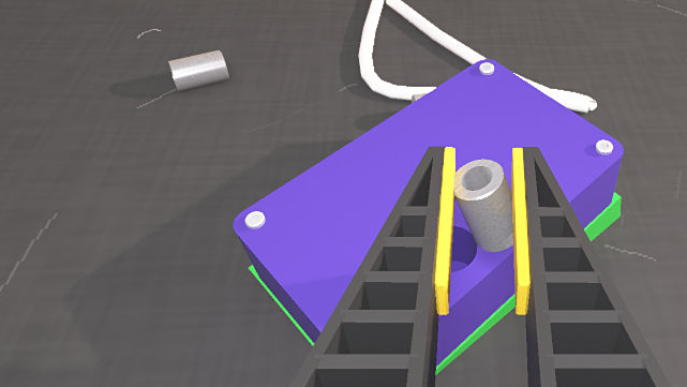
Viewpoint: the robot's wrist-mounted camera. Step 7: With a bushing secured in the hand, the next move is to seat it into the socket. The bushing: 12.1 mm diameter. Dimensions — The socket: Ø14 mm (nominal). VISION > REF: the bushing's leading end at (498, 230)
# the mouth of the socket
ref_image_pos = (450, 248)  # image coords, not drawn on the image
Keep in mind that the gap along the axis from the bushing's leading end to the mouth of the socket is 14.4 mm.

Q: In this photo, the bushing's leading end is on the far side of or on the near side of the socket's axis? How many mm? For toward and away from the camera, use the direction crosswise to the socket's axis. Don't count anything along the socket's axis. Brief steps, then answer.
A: Tip at (498, 230), socket at (450, 248)
Gap along the axis ≈ 14.4 mm
Pushed straight in, it lands at (497, 262)
Its miss has a component of 16.9 px to the near side
Scale that way ≈ 3.39 px/mm
Offset = 16.9 / 3.39 = 5.0 mm
Answer: 5.0 mm to the near side

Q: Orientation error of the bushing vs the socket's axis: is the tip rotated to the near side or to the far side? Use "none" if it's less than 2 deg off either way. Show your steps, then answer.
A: If it were straight, the bushing would be seen about 34° from end-on
It's seen about 41° from end-on
Its tail end leans 41 - 34 = 7° to the far side, so its tip points to the near side
Answer: Near side

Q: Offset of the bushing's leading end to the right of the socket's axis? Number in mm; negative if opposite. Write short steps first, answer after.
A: Tip at (498, 230), socket at (450, 248)
Gap along the axis ≈ 14.4 mm
Pushed straight in, it lands at (497, 262)
Its miss has a component of 47.0 px right
Scale that way ≈ 3.9 px/mm
Offset = 47.0 / 3.9 = 12.1 mm
Answer: 12.1
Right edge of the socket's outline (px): (477, 247)
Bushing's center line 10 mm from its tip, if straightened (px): (498, 205)
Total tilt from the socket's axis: 16 deg
